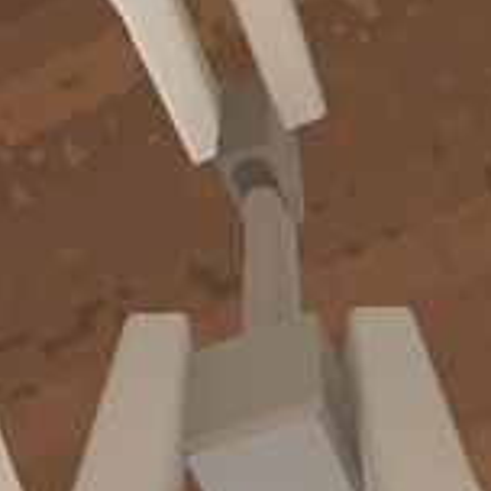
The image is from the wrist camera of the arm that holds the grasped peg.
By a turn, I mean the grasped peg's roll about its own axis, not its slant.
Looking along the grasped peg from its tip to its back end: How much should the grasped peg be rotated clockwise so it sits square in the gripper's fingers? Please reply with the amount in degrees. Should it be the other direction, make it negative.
-20
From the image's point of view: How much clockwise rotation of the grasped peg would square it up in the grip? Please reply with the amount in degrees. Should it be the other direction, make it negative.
20
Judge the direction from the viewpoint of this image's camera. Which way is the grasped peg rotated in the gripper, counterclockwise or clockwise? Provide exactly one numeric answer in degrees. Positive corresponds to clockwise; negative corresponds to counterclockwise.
-20
